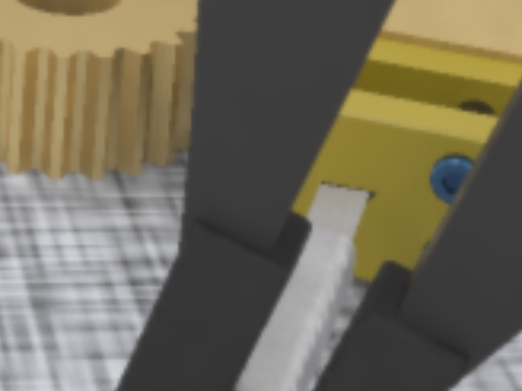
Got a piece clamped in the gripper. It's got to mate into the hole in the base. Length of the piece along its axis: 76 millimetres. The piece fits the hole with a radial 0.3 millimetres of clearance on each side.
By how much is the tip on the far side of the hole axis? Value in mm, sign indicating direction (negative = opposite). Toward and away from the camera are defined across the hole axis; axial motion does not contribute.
-4.0
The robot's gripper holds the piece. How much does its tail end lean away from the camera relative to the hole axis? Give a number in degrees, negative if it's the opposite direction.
0
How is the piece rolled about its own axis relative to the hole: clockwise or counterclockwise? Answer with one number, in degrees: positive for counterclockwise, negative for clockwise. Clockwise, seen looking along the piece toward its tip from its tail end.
+3
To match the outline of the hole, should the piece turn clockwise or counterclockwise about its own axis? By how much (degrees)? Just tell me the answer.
Clockwise, 3°
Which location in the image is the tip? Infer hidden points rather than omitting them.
x=345, y=194
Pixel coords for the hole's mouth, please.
x=347, y=195
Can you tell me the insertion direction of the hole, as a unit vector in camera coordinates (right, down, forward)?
[0.36, -0.29, 0.89]
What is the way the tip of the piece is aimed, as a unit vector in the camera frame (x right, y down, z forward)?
[0.36, -0.29, 0.89]
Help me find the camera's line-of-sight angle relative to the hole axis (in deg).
29°
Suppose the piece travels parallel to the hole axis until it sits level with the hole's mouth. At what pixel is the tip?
x=356, y=164
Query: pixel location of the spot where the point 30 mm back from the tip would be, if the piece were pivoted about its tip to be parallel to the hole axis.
x=289, y=335
